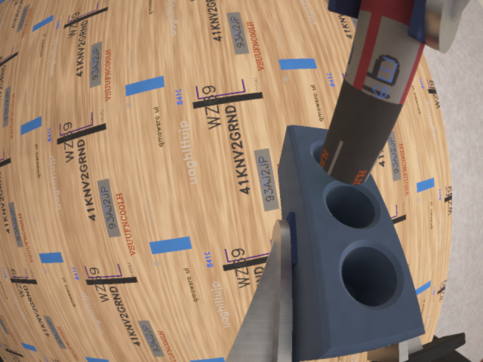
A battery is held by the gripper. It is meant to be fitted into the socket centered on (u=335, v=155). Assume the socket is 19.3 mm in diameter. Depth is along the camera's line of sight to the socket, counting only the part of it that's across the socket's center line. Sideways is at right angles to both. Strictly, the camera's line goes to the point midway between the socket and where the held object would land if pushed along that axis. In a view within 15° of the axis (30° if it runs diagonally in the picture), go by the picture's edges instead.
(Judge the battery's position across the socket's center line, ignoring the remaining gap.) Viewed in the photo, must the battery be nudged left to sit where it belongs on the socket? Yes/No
Yes

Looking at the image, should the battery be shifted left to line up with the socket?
Yes

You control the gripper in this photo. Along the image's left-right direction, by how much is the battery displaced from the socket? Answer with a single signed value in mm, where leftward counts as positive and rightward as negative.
-4.7 mm

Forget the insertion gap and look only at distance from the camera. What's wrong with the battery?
Too close to the camera.

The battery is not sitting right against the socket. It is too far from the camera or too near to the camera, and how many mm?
Too near to the camera, by 17.5 mm.

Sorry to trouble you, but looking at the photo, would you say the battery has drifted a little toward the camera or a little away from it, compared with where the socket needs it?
toward
